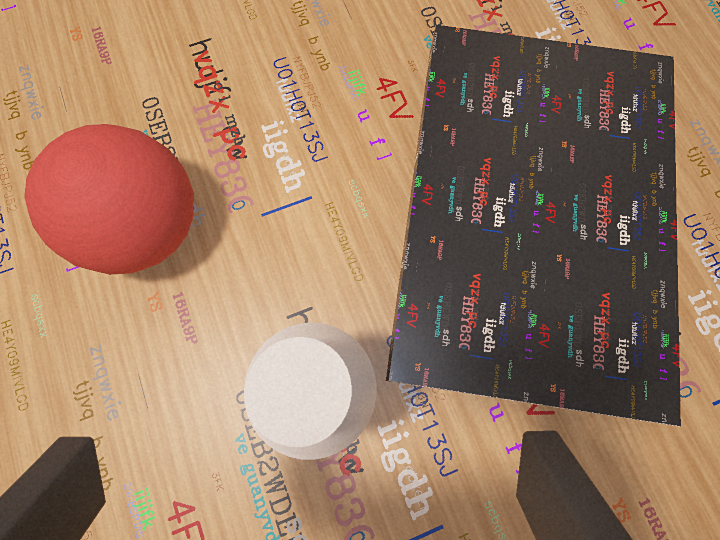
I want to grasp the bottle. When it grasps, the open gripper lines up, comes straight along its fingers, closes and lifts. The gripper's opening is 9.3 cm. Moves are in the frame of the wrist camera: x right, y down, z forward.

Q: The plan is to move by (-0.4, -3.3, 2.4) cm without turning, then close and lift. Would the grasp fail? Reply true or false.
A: true
